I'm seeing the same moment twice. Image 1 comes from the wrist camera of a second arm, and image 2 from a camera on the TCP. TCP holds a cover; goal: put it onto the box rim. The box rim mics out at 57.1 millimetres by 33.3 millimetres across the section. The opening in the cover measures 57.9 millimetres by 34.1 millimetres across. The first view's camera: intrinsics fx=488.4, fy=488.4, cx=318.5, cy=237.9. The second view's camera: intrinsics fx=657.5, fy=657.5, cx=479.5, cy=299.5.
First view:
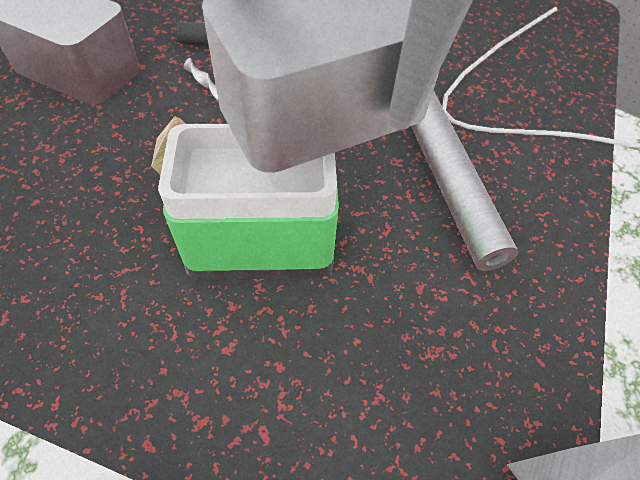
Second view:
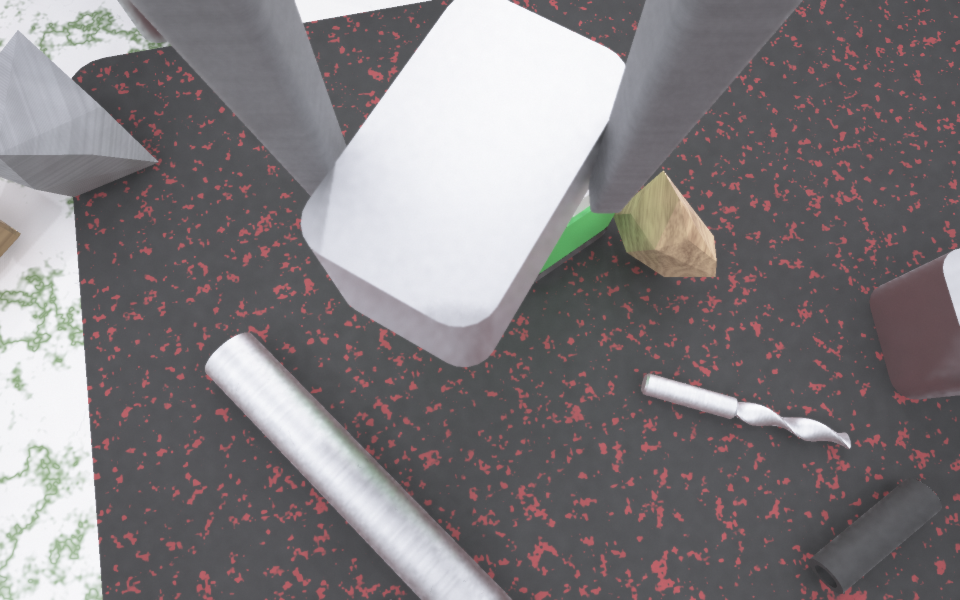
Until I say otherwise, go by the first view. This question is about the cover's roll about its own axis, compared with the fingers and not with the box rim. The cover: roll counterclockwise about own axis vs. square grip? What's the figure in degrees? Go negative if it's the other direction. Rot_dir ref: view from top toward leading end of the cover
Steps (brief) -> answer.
Across its leading end, its midline runs from (233, 135) to (404, 81)
Square in the fingers, that would run from (267, 167) to (370, 56)
So it's rolled about 31° clockwise
=> -31
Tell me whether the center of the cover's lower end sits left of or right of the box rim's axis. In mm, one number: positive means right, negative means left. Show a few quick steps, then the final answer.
Leading end at (323, 107), box rim at (249, 158)
Gap along the axis ≈ 13.0 mm
Pushed straight on, it lands at (322, 136)
Its miss has a component of 73.1 px right
Scale that way ≈ 2.93 px/mm
Offset = 73.1 / 2.93 = 24.9 mm
=> 24.9
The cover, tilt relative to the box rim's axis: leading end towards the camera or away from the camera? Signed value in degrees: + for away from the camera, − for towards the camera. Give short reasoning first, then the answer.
If it were straight, the cover would be seen about 49° from end-on
It's seen about 47° from end-on
Its top leans 49 - 47 = 2° towards the camera, so its leading end points away from the camera
=> 2
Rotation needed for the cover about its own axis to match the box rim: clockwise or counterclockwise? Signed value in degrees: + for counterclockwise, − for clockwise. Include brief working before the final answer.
Across its leading end, its midline runs from (233, 135) to (404, 81)
Matched to the box rim, that would run from (227, 106) to (417, 107)
So it's rolled about 24° counterclockwise
=> -24
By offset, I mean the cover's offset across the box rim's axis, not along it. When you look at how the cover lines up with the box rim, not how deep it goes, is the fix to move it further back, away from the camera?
No
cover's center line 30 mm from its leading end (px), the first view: (328, 24)
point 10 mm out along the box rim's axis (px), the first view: (247, 137)
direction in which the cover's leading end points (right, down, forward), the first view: [-0.04, 0.53, 0.85]
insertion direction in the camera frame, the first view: [-0.03, 0.55, 0.83]
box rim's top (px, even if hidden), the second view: (525, 161)
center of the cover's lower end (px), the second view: (472, 223)
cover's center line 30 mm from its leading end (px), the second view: (470, 158)
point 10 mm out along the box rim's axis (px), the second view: (529, 142)
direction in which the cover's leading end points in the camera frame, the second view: [0.00, 0.29, 0.96]
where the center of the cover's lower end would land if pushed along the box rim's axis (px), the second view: (471, 243)
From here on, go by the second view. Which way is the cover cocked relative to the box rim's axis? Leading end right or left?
right
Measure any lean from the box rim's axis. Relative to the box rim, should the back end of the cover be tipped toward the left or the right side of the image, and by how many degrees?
Toward the right side, 2 degrees
